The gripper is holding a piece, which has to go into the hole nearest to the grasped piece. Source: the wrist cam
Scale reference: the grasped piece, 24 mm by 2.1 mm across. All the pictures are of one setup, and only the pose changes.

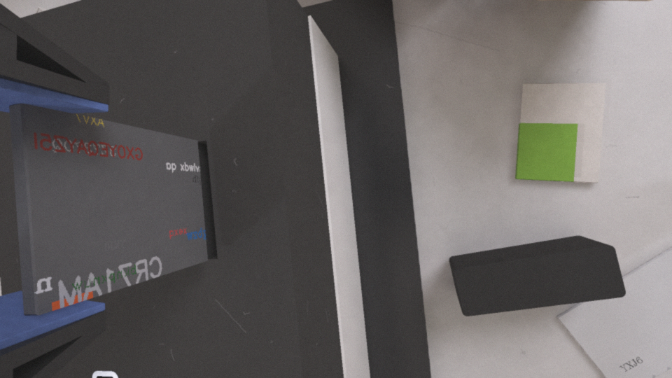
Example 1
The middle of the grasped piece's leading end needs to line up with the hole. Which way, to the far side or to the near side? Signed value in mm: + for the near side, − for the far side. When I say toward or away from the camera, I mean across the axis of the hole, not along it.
0.0

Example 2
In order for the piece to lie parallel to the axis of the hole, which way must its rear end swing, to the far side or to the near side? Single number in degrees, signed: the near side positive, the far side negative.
0.0
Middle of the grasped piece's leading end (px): [198, 200]
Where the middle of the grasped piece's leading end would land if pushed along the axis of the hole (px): [206, 200]
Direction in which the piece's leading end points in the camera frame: [0.24, 0.00, 0.97]

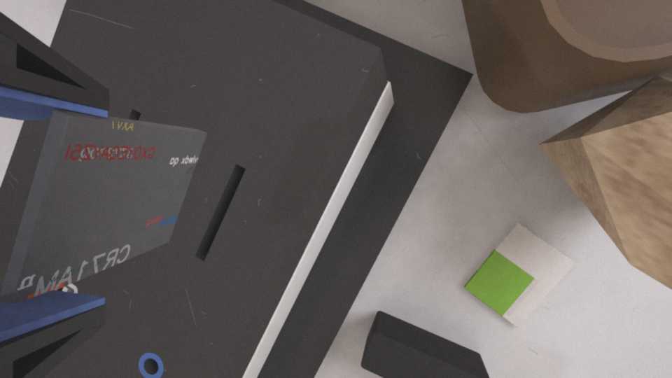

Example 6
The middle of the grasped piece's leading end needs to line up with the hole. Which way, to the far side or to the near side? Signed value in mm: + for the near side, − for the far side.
+0.5

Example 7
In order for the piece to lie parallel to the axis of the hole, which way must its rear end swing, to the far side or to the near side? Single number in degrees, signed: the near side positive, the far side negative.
-4.4
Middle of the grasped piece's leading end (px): [183, 186]
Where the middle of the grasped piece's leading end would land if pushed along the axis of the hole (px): [213, 184]
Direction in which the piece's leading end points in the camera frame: [0.11, -0.10, 0.99]

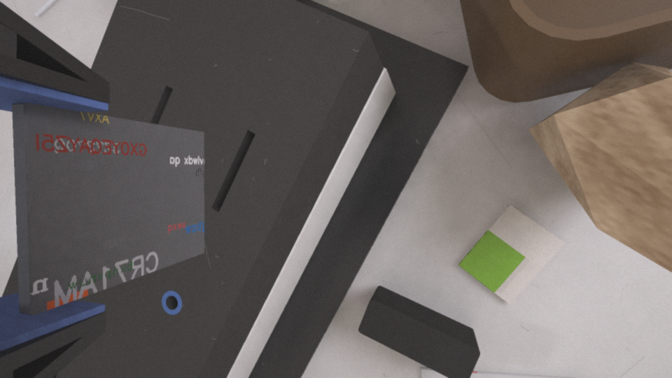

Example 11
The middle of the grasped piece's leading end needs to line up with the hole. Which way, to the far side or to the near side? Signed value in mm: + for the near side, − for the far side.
-9.0

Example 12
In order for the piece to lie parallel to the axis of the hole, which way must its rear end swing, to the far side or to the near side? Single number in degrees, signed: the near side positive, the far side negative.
-0.2
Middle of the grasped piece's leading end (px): [200, 192]
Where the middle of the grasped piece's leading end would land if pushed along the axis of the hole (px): [261, 190]
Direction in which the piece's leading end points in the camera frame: [0.26, -0.05, 0.96]

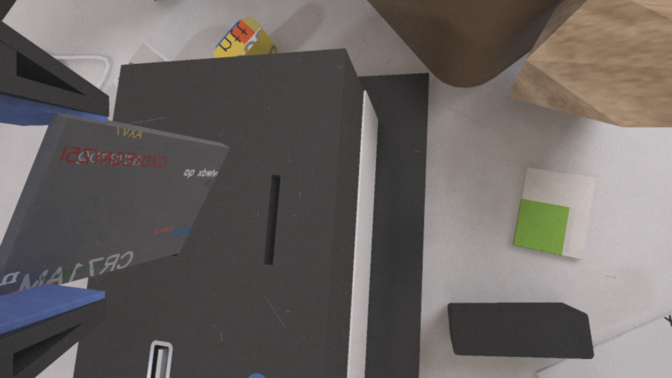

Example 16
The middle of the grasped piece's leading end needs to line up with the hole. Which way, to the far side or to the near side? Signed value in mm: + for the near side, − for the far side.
+3.0
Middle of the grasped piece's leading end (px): [200, 199]
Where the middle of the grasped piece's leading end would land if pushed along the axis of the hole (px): [263, 210]
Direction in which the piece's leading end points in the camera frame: [0.26, -0.01, 0.97]

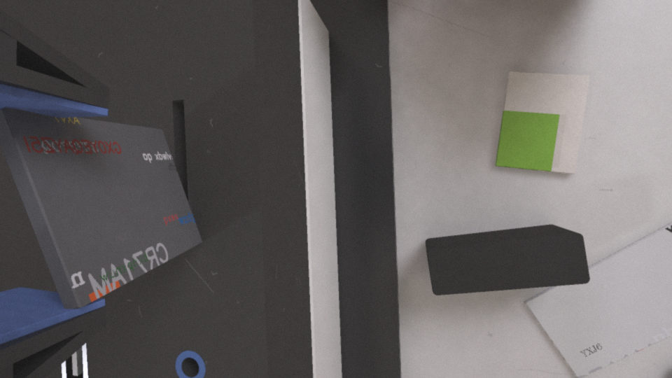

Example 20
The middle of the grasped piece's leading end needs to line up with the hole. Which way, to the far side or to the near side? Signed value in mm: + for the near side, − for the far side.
-0.7

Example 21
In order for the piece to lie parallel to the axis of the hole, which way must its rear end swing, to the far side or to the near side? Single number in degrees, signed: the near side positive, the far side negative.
-9.2
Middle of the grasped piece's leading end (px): [178, 187]
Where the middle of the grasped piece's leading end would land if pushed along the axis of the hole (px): [183, 187]
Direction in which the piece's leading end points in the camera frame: [0.07, -0.09, 0.99]
